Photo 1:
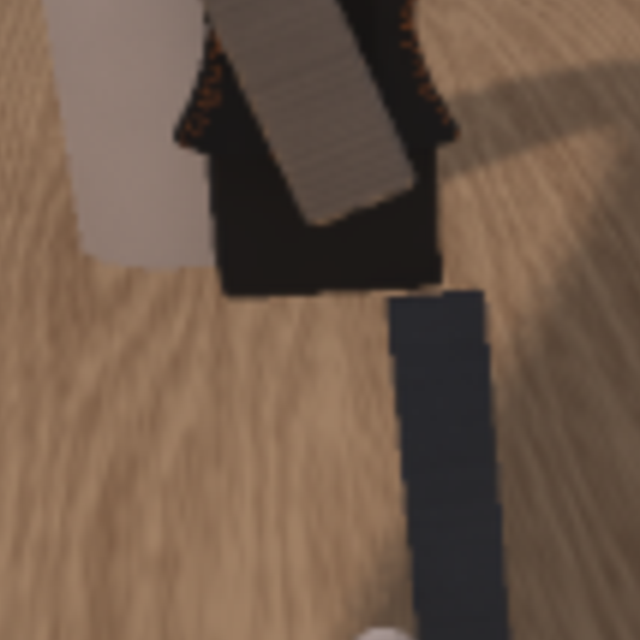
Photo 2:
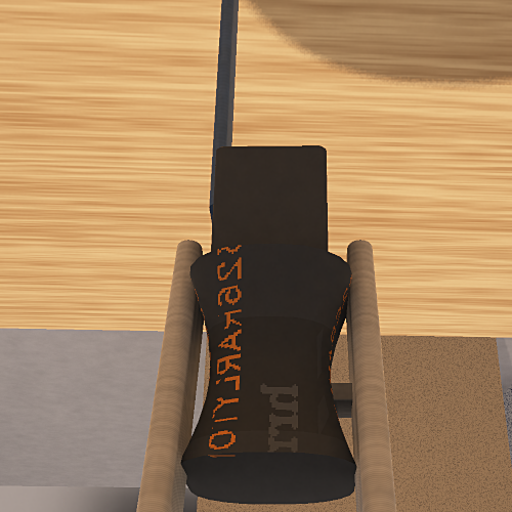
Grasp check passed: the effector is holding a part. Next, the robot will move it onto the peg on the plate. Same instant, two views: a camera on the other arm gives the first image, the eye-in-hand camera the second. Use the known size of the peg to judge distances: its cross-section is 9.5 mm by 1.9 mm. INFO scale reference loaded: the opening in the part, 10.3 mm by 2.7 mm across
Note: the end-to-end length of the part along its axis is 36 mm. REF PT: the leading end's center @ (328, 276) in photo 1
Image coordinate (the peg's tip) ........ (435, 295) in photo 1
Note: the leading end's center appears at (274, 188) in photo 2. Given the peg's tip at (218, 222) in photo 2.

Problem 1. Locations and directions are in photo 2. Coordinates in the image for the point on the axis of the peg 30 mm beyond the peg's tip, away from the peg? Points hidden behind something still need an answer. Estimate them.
(206, 442)
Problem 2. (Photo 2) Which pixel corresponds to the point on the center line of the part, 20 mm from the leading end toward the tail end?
(272, 339)
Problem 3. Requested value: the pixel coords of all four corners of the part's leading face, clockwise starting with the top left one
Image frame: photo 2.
(215, 145), (326, 144), (324, 226), (230, 226)
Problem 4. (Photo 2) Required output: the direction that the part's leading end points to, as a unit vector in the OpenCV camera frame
[0.00, -0.88, 0.47]
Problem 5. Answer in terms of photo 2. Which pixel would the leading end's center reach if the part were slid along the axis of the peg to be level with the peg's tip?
(274, 185)
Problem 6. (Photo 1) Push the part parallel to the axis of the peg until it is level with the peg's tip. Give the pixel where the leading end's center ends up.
(328, 281)
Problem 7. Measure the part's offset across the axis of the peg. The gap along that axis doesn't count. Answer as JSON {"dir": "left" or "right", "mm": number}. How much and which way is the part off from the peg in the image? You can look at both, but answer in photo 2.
{"dir": "right", "mm": 7.1}
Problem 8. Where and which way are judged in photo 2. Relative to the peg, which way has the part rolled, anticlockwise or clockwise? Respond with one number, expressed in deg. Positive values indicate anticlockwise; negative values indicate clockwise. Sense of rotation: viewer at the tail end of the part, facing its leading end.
1
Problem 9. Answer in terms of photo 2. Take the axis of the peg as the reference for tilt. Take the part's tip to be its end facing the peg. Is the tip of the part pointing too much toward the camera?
Yes
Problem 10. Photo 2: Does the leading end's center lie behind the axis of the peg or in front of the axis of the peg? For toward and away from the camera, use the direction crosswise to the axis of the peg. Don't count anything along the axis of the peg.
in front
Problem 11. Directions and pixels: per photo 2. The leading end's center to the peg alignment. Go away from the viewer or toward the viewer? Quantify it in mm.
9.8 mm away
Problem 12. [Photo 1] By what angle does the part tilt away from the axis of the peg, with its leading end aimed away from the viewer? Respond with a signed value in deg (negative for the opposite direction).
0
